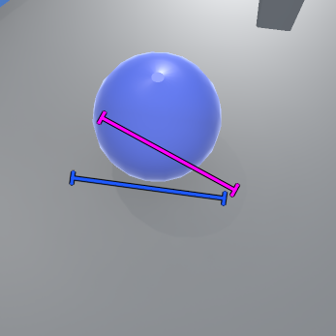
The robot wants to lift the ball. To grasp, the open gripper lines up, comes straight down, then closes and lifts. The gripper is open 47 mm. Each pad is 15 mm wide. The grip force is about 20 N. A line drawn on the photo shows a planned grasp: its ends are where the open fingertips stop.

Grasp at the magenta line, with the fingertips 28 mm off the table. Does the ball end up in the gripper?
No.
